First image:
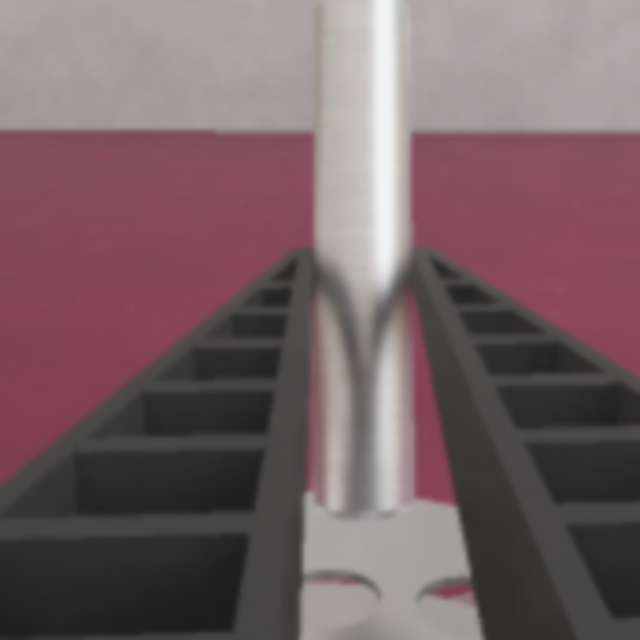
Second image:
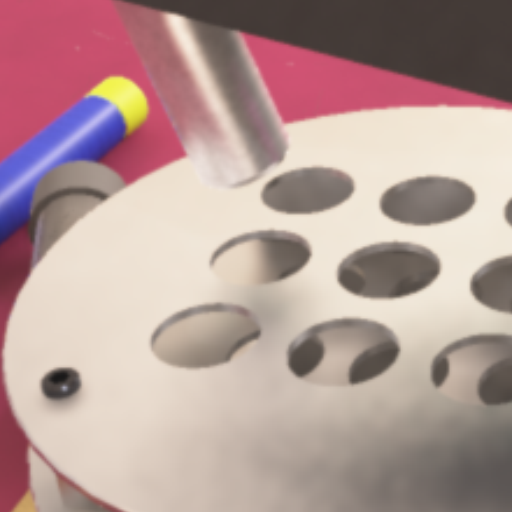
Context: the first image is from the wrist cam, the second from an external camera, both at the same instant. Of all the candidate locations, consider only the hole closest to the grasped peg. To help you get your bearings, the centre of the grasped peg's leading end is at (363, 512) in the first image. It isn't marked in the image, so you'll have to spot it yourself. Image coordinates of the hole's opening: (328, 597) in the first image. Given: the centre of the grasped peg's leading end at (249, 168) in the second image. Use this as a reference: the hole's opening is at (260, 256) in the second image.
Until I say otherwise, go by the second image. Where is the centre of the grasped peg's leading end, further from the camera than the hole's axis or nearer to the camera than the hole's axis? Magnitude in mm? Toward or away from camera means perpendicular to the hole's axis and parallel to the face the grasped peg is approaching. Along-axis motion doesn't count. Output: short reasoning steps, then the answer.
The second image: tip at (249, 168), hole at (260, 256)
The first image: tip at (363, 512), hole at (328, 597)
Let g be the gap along the axis, d the offset away from the second image's camera, and s the offset to the right in the second image
s ≈ 0.2 mm
In the second image it looks 15.0 mm out along the axis: 0.85 g + 0.52 d = 15.0
In the first image it looks 5.9 mm across the axis (right is positive): 0.95 d + 0.3 s = 5.9
Solving: g = 13.9 mm, d = 6.1 mm
Final answer: further, 6.1 mm

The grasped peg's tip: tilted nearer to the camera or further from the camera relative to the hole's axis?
nearer

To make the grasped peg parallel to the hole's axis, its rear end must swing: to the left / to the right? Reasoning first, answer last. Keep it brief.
Tip at (249, 168)
20 mm back along its center line: (200, 65)
If it were straight, that would be at (233, 60)
The difference has a component of 34.0 px to the left
At about 6.17 px/mm, that's 34.0 / 6.17 = 5.5 mm
Its rear end leans asin(5.5 / 20) = 16° that way, so its tip points to the right
Final answer: right

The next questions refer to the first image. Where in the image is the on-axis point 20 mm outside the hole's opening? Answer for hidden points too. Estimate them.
(327, 482)

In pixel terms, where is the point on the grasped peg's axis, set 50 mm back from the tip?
(362, 210)

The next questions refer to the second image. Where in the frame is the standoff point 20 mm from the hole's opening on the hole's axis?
(245, 152)

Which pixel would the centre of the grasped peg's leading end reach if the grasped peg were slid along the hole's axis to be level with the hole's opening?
(259, 238)

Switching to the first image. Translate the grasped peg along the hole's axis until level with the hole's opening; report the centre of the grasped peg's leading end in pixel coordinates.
(363, 590)

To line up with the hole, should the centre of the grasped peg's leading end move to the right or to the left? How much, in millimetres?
left, 5.8 mm

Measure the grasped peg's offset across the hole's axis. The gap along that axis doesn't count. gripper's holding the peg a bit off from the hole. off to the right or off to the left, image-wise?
to the right
